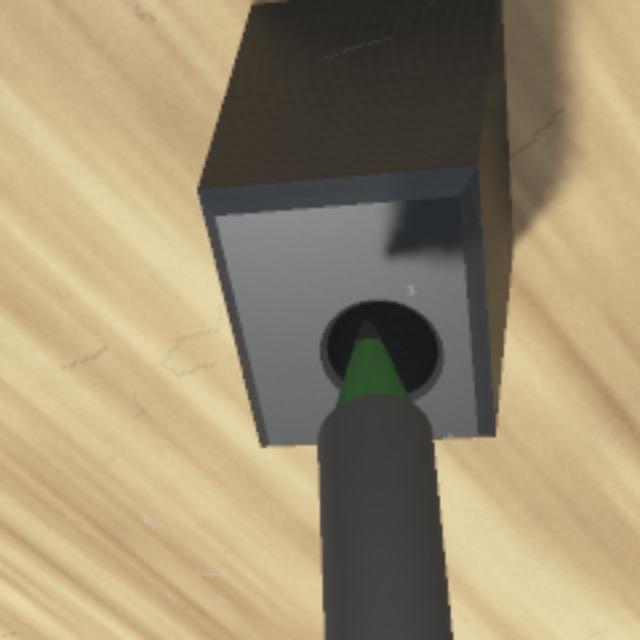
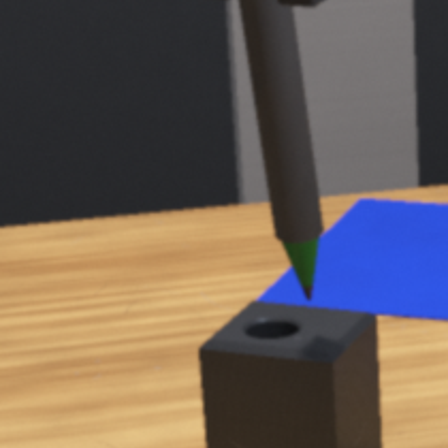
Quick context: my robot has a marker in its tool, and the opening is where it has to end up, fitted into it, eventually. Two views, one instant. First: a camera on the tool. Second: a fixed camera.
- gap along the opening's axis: 9 mm
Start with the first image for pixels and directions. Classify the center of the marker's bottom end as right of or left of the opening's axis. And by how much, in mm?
left, 2 mm
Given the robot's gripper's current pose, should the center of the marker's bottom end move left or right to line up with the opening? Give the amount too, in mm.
right, 2 mm
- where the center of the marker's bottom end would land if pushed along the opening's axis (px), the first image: (376,275)
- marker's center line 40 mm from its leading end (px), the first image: (385,599)
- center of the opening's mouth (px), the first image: (381,355)
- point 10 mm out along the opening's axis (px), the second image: (270,289)
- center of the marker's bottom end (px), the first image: (367,324)
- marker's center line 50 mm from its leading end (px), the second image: (281,109)
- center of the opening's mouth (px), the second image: (272,327)
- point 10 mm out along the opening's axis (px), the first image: (372,412)
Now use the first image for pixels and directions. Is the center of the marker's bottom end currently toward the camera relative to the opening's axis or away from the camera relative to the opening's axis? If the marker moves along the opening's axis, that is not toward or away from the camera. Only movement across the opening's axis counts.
toward
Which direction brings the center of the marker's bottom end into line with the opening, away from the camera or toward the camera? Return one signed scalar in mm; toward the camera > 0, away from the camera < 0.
-10
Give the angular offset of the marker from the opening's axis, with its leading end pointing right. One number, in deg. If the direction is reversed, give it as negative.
-9
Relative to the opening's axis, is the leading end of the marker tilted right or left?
left
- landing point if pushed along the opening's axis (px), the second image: (311,332)
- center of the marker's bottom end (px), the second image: (309,299)
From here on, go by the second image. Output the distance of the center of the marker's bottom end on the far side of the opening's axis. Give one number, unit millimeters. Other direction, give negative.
-5
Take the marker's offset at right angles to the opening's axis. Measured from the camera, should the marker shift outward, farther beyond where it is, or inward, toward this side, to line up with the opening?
Outward
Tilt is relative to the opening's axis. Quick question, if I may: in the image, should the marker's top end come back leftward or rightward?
It should come back 5° rightward.
